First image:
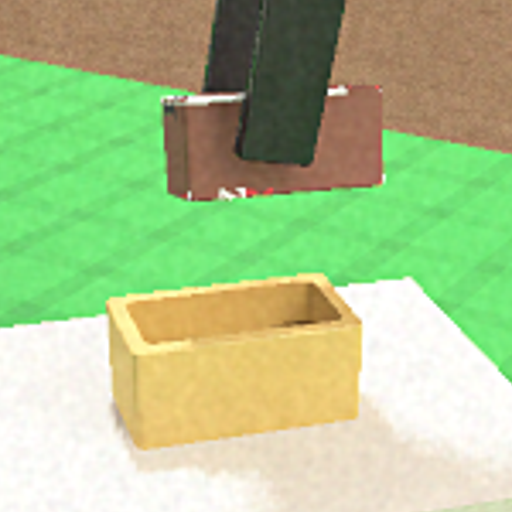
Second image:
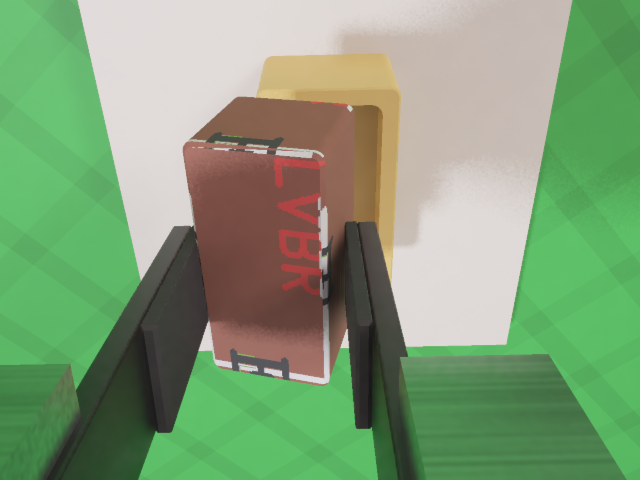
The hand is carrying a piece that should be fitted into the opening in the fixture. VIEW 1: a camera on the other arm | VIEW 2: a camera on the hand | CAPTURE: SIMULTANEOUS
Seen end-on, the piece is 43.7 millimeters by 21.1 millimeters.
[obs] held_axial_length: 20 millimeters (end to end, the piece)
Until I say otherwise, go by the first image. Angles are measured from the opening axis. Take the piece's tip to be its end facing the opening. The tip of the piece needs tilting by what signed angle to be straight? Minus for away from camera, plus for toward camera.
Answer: -15°
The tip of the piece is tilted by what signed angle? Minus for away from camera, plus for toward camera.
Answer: +15°
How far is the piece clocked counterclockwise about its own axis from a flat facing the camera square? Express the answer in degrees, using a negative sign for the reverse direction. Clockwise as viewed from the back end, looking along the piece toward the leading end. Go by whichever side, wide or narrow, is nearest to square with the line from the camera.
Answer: 17
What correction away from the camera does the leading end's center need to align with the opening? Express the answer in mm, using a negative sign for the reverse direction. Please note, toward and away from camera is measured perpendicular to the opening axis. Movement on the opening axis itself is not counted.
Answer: -9
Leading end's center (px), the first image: (274, 190)
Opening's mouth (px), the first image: (232, 311)
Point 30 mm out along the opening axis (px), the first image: (232, 179)
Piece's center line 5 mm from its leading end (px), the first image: (273, 166)
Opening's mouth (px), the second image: (329, 201)
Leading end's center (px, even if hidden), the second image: (297, 214)
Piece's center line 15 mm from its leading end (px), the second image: (271, 258)
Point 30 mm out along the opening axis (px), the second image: (333, 281)
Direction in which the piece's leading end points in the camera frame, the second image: [0.25, -0.52, 0.82]
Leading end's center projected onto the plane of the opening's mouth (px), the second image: (300, 156)
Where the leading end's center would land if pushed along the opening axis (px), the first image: (273, 294)
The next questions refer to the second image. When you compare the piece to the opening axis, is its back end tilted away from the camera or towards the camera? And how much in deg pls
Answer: 1° towards
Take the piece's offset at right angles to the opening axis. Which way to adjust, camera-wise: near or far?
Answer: Far.
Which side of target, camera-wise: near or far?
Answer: Near.
